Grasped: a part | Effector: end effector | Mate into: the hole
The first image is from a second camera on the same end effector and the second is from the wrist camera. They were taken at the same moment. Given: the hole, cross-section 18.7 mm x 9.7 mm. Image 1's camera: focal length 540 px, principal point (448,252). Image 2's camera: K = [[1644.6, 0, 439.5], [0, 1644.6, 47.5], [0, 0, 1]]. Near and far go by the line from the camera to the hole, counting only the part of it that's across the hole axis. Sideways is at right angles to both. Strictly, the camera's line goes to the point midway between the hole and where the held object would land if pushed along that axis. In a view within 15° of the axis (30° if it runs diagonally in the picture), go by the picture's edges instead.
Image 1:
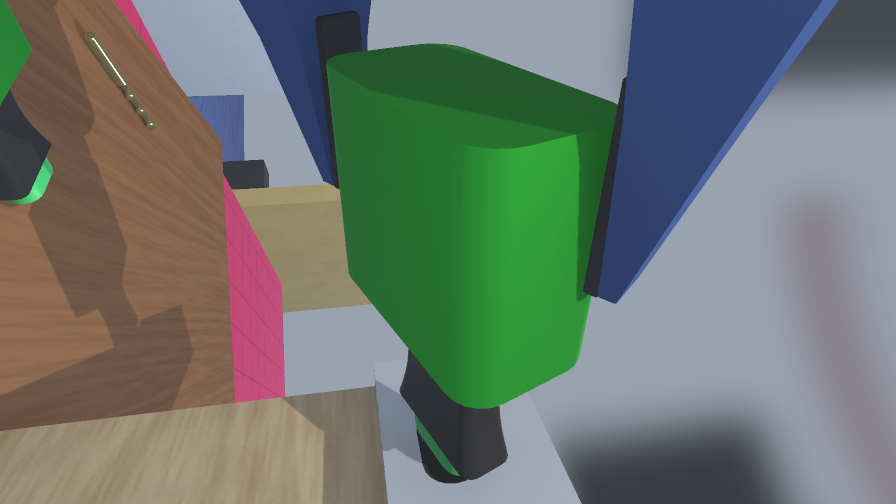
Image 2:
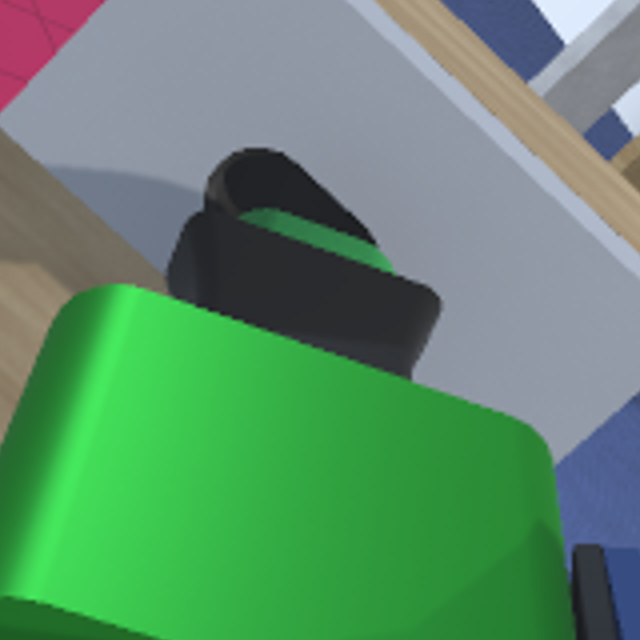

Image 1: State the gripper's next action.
Tilt the part's back end 7.2° to the far side, pivoting on its tip. Roll it 21.7° clockwise, as seen from its back end. Shift the part 0.001 m left and 0.003 m to the far side. Then guide it straight in.
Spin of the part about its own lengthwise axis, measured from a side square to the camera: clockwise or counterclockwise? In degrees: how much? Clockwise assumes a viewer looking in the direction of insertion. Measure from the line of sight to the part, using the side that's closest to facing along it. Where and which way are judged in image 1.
Counterclockwise, 33.6°
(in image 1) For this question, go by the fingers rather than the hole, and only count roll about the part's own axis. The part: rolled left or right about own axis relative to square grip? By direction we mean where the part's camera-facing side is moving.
Left
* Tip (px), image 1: (450,439)
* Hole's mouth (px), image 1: (446,443)
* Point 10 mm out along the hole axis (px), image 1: (446,406)
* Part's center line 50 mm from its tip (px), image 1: (455,225)
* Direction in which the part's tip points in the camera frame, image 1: [-0.01, 0.84, 0.55]
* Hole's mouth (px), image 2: (292,230)
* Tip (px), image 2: (307,263)
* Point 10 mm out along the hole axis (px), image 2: (276,268)
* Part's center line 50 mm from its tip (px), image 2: (264,589)
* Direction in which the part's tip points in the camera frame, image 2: [-0.01, -0.35, 0.94]
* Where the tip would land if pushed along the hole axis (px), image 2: (313,249)
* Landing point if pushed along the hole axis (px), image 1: (449,453)
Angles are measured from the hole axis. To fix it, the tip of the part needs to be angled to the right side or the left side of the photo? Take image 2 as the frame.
It needs to be angled to the right side.
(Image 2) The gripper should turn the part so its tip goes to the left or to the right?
So the tip goes to the right.
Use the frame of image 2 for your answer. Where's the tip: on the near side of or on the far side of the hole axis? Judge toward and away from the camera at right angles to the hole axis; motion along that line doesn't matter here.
Far side
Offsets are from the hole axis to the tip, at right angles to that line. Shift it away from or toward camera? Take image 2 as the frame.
Toward
